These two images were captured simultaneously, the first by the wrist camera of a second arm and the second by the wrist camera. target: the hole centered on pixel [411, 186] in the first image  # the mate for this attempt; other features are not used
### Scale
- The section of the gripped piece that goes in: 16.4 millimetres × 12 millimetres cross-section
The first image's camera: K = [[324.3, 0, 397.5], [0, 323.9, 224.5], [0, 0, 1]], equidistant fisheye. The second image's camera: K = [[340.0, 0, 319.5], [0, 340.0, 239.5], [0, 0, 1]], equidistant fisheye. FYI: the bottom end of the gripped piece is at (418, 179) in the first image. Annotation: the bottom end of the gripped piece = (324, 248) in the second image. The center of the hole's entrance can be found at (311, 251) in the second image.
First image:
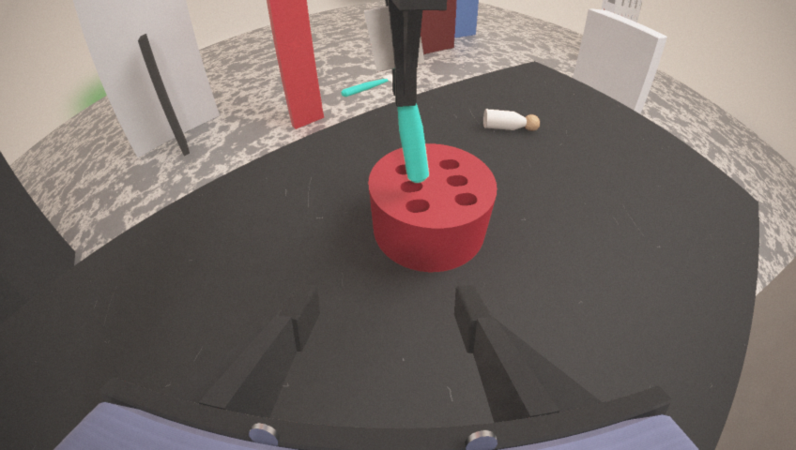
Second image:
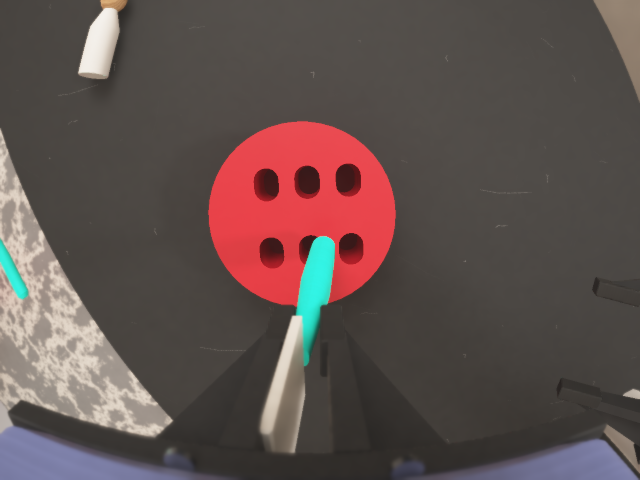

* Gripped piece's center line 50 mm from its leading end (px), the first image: (409, 120)
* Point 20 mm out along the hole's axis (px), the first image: (411, 166)
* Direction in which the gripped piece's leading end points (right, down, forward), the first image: [0.16, 0.71, 0.68]
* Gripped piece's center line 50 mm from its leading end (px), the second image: (313, 294)
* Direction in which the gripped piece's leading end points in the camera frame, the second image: [0.09, -0.34, 0.94]
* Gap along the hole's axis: 12.4 mm
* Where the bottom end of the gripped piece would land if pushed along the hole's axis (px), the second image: (323, 243)
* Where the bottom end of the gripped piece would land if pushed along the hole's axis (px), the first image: (418, 191)

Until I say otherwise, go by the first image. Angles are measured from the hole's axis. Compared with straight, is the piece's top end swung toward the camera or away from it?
The top end is swung away from the camera.

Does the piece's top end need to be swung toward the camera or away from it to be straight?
The top end needs to be swung toward the camera.

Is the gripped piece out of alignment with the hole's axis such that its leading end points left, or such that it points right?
Right

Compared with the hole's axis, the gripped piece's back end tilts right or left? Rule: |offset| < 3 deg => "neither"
Left

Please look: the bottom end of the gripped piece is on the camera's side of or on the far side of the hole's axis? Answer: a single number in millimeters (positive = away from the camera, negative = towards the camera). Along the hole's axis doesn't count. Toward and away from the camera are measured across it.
-6.1

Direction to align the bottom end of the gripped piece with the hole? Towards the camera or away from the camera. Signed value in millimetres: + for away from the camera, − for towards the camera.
6.1

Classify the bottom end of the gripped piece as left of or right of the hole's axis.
Right

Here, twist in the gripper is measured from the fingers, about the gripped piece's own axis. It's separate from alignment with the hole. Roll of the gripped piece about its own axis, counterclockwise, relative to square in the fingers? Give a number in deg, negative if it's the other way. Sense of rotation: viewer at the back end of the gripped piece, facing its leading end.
0

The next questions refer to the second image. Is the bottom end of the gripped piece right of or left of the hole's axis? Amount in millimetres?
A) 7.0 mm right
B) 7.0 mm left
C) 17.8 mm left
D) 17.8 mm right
A

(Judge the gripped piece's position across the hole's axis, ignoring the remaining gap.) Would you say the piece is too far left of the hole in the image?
No

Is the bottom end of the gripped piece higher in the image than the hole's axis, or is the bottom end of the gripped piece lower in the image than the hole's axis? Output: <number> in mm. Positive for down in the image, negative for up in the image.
-4.5

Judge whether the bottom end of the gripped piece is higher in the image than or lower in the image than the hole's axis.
Higher
